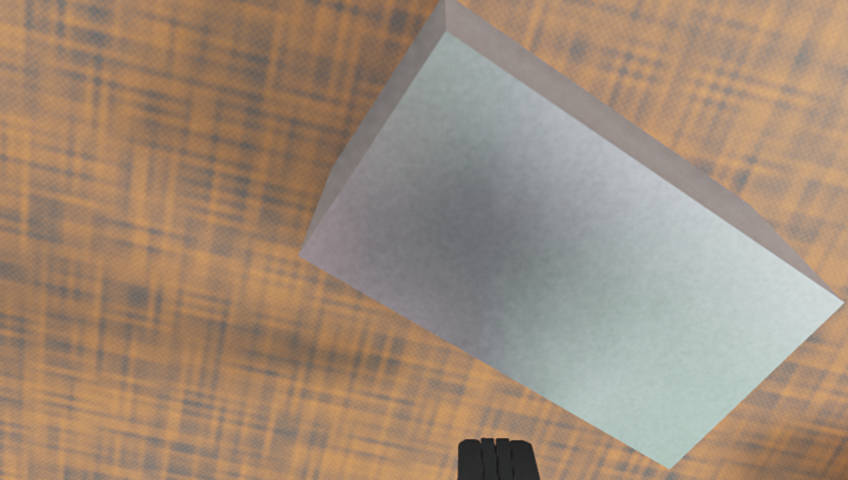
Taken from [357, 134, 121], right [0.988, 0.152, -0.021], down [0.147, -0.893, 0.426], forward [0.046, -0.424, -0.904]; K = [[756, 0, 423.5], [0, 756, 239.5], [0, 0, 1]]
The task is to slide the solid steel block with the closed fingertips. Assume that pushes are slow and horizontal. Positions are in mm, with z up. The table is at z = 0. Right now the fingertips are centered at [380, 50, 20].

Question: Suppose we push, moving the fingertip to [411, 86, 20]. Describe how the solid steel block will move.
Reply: It slides, and turns counterclockwise by about 40° (seen from above).

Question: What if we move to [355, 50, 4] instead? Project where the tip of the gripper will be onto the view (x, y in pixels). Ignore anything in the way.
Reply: [357, 375]
